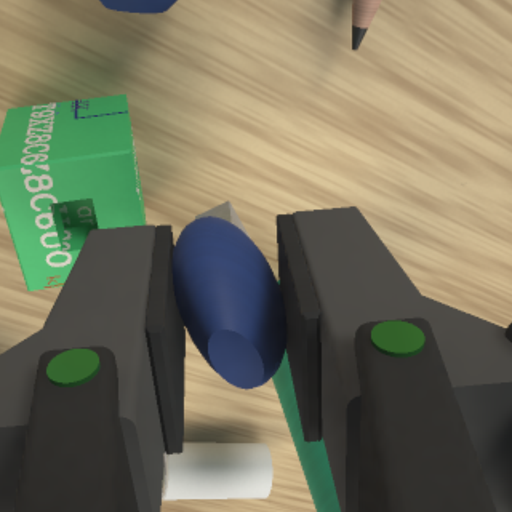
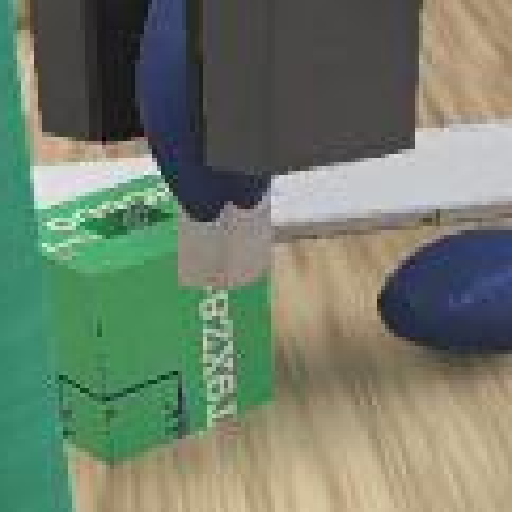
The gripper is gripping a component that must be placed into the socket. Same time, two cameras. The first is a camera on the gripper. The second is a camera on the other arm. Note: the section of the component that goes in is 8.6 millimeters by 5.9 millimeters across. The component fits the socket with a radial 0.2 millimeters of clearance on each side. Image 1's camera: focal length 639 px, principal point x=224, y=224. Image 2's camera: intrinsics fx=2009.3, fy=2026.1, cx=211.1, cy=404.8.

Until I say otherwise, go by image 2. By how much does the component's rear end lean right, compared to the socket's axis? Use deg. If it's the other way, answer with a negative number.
1
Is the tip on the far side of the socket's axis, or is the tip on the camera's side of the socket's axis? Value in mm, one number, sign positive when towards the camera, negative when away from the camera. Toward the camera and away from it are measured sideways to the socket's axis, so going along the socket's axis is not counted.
20.6
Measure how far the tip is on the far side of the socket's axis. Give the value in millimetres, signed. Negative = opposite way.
-20.6
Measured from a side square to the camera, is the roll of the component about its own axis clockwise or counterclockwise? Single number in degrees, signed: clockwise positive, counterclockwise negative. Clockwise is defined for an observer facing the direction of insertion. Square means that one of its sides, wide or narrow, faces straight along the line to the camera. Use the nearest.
30
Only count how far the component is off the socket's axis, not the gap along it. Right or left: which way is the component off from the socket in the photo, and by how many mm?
Right, 10.1 mm
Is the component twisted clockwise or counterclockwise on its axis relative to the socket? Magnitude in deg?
23 degrees counterclockwise
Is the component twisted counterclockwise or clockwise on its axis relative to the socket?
counterclockwise
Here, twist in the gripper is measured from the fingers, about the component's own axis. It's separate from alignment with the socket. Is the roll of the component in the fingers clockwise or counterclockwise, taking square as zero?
counterclockwise
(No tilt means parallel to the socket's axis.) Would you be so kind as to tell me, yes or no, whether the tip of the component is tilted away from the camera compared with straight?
No
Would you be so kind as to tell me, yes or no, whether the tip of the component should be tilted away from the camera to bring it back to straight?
Yes
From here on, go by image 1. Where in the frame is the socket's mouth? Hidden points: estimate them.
x=76, y=225
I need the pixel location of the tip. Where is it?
x=224, y=228
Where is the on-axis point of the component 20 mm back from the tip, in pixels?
x=230, y=299
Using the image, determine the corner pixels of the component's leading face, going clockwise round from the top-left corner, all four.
x=196, y=215, x=228, y=200, x=251, y=241, x=220, y=255
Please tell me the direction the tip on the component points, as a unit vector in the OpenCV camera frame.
[-0.04, -0.46, 0.89]
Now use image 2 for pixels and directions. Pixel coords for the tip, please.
x=226, y=279
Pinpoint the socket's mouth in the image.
x=125, y=220
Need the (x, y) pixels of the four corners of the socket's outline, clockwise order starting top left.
x=74, y=223, x=141, y=202, x=175, y=216, x=108, y=238
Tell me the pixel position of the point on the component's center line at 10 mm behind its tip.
x=223, y=178
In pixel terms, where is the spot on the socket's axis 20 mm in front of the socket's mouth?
x=110, y=38
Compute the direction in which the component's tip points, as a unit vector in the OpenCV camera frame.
[0.04, 0.95, 0.29]
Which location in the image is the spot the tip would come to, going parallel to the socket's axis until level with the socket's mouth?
x=227, y=287
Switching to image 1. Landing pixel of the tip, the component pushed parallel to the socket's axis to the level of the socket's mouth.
x=223, y=225
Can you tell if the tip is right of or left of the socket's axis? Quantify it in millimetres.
22.7 mm right
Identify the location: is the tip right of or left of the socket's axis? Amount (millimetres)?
22.7 mm right
